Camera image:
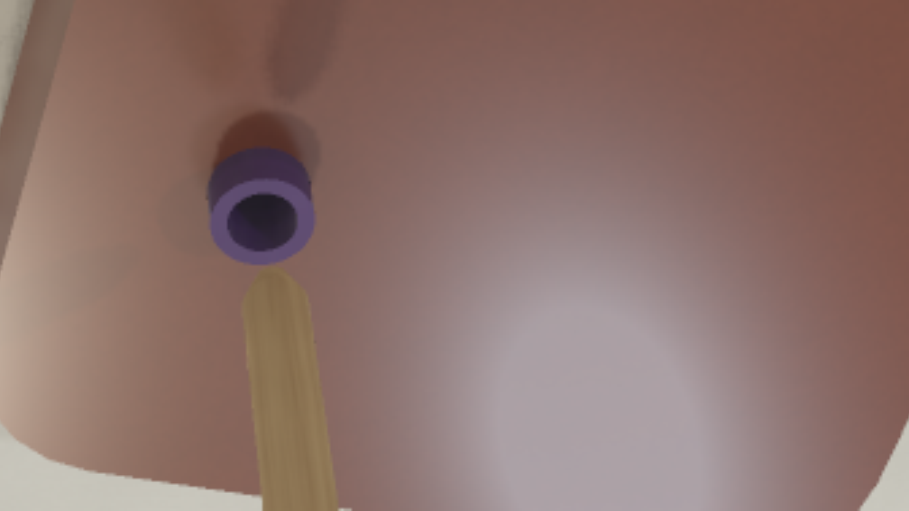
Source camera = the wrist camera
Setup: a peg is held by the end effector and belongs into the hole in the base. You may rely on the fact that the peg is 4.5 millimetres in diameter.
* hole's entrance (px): [262, 222]
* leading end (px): [272, 279]
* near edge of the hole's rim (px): [259, 193]
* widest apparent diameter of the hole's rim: 71 px
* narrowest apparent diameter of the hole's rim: 57 px
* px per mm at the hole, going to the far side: 11.5
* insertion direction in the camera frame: [-0.09, -0.42, 0.90]
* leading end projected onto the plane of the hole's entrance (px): [265, 222]

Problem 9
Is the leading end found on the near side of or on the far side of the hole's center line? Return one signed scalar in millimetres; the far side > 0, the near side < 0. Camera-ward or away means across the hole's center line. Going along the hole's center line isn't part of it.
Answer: +0.1

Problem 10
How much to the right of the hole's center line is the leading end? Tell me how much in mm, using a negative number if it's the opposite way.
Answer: +0.2
